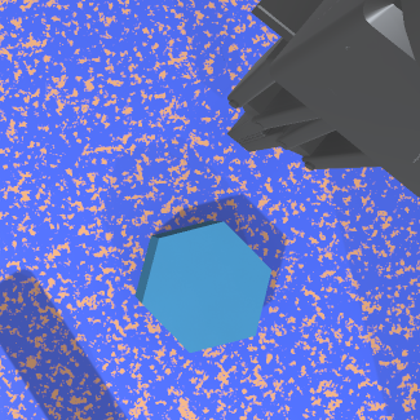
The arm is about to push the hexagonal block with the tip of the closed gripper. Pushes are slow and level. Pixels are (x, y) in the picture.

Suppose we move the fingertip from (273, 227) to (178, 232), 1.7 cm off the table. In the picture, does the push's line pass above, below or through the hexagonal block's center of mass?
Above it

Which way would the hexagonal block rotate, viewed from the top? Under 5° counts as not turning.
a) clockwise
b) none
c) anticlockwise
c
